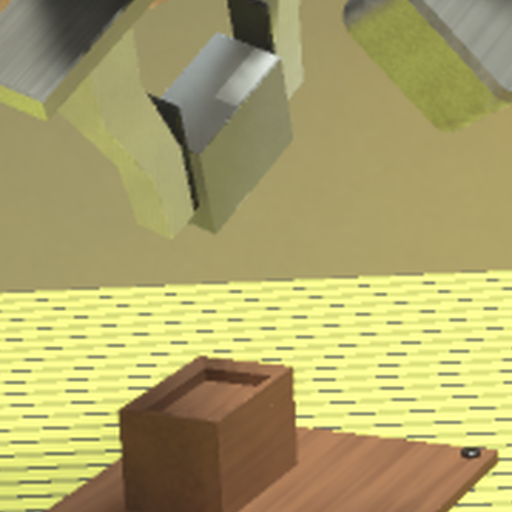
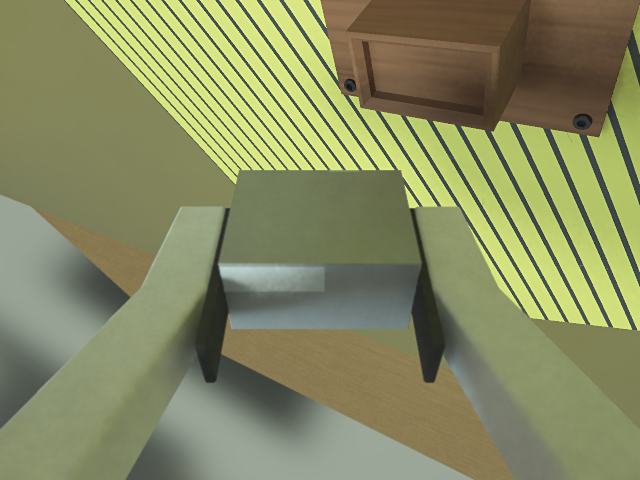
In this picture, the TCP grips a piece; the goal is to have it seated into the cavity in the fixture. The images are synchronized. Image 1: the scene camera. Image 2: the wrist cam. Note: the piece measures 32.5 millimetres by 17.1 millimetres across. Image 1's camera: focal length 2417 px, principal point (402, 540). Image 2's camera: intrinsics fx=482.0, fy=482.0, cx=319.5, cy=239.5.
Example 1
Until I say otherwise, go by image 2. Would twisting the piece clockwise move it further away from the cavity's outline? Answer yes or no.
Yes
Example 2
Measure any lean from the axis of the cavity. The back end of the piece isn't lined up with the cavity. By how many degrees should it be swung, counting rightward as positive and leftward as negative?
-21°
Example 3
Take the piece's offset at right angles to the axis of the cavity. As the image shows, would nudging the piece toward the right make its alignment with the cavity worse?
No
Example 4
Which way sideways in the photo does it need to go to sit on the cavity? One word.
right
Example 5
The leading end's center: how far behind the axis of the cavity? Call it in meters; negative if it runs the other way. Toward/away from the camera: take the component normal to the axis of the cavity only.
-0.006
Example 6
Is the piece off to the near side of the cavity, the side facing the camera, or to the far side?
near
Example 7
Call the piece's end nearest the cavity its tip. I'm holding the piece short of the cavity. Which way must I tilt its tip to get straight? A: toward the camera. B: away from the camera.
A
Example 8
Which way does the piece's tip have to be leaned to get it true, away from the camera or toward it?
Toward
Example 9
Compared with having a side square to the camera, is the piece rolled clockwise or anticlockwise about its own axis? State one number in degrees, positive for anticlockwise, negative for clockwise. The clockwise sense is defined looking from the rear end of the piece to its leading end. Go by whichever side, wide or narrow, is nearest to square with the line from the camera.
0
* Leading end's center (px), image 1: (223, 174)
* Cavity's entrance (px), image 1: (207, 386)
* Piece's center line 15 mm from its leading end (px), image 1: (215, 128)
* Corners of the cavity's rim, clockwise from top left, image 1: (138, 405), (204, 360), (274, 368), (210, 414)
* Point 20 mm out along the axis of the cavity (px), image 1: (202, 305)
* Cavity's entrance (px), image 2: (419, 82)
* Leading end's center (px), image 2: (319, 203)
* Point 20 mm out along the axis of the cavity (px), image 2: (387, 131)
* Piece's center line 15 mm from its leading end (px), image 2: (319, 252)
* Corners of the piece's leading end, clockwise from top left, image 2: (238, 169), (401, 169), (392, 233), (247, 233)
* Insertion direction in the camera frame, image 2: [0.49, -0.76, 0.44]
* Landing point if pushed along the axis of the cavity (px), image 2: (417, 58)
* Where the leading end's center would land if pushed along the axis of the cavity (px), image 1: (235, 389)
